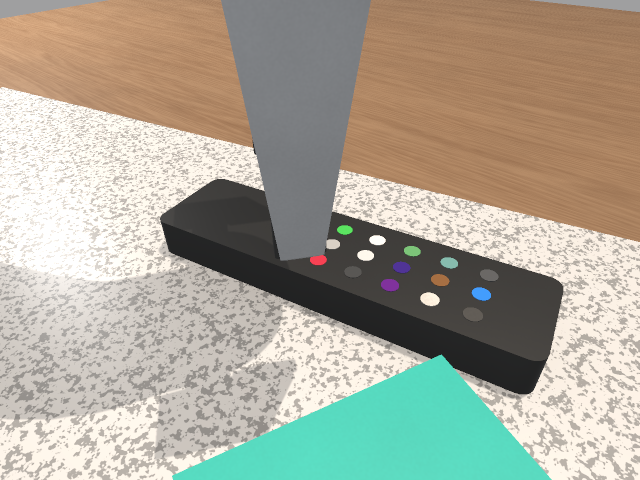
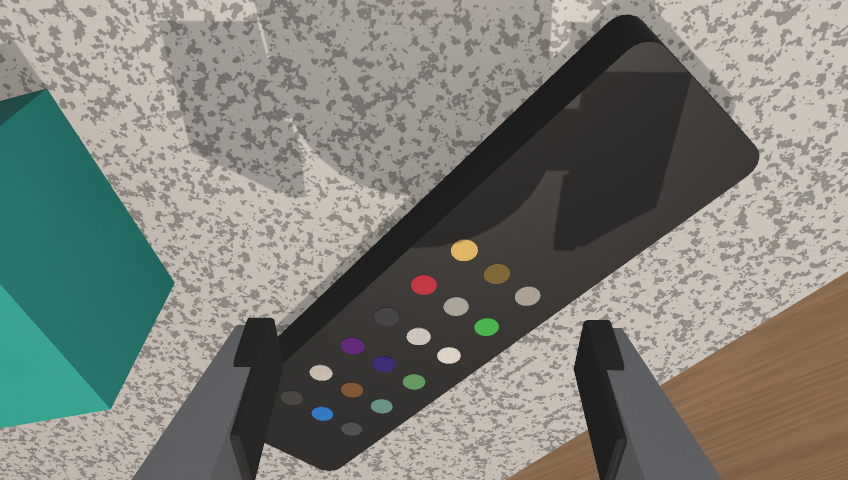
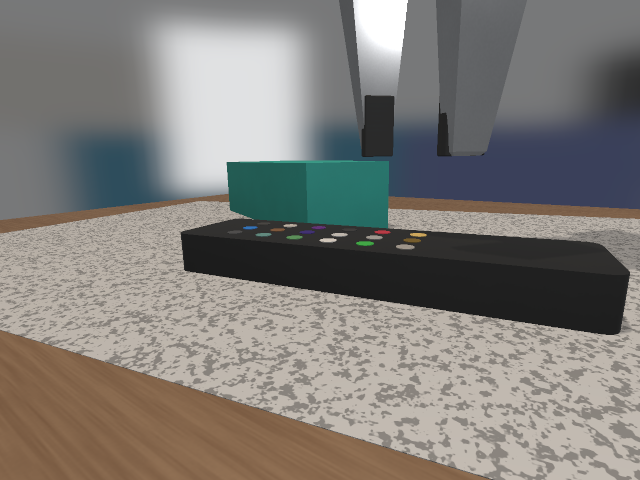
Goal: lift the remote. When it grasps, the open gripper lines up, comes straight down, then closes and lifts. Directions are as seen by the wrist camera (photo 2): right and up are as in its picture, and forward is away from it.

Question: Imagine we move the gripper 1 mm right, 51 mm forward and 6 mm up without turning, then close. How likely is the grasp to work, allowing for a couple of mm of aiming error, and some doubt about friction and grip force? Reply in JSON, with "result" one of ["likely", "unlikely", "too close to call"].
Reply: {"result": "unlikely"}

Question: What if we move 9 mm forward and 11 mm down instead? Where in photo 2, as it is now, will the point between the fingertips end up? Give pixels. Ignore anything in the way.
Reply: [428, 384]

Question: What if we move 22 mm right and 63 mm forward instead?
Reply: [496, 310]
